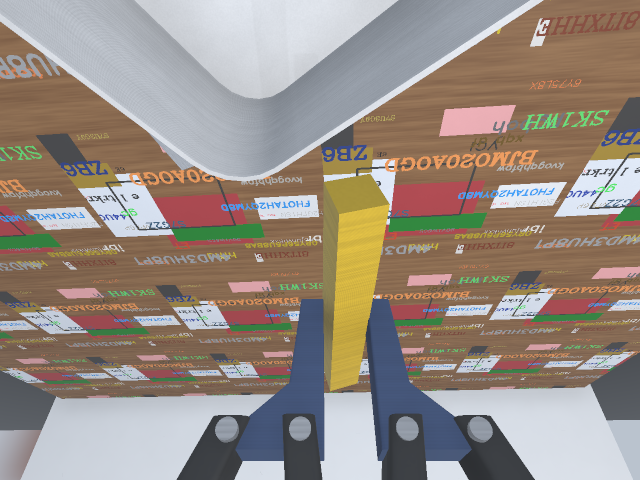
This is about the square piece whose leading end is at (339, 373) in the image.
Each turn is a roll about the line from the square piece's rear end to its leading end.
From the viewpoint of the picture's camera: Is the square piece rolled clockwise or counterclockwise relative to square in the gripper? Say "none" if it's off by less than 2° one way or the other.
counterclockwise
